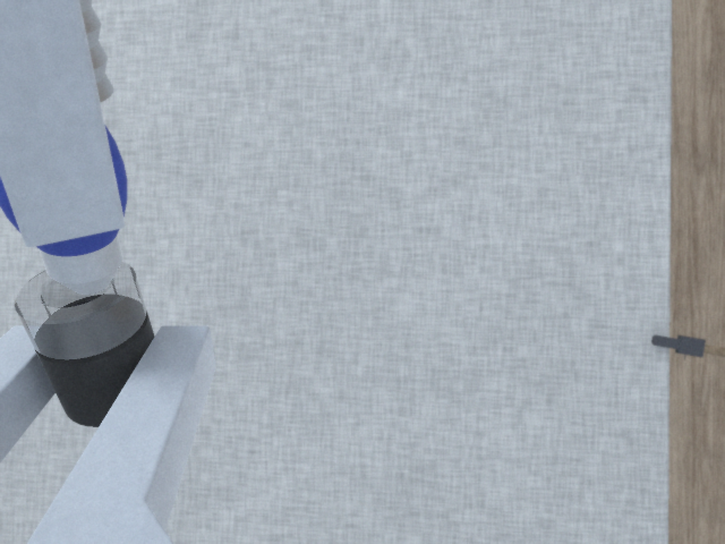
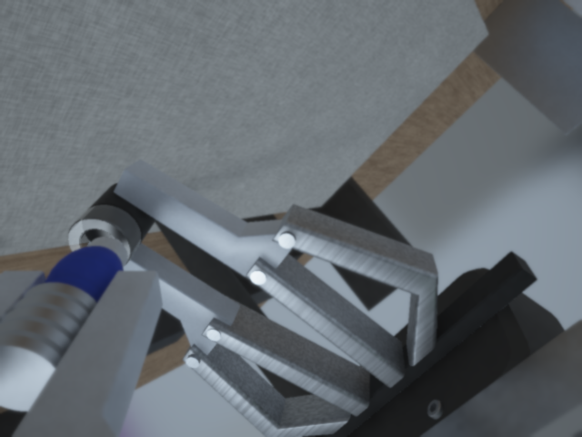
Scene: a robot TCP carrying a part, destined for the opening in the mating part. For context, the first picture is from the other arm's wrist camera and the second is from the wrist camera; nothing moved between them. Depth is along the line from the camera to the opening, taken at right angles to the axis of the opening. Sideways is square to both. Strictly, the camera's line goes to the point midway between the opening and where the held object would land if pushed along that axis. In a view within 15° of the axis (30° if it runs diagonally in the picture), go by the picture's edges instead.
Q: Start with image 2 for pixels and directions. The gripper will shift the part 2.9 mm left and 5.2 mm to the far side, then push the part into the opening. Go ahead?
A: No. Swing the part's back end 5° to the far side, pivoting on its leading end. Then make that move, and slide it straight in.

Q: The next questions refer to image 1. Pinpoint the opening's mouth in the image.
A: (76, 285)

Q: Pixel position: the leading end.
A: (91, 284)

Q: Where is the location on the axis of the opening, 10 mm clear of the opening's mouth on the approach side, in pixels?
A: (55, 230)

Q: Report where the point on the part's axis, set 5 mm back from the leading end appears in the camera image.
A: (83, 255)

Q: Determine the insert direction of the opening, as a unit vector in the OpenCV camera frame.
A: [0.00, 0.82, 0.57]

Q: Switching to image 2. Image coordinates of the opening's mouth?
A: (99, 245)

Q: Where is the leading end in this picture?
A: (113, 246)

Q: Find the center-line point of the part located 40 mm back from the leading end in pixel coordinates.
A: (30, 360)

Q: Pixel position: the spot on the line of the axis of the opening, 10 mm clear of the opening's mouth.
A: (81, 267)

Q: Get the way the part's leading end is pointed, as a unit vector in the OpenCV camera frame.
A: [-0.01, -0.44, 0.90]

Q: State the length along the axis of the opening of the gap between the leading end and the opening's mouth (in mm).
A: 3.0 mm

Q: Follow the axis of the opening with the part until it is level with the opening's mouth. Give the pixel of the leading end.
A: (118, 240)

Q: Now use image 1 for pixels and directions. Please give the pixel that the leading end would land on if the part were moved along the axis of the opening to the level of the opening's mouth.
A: (97, 300)
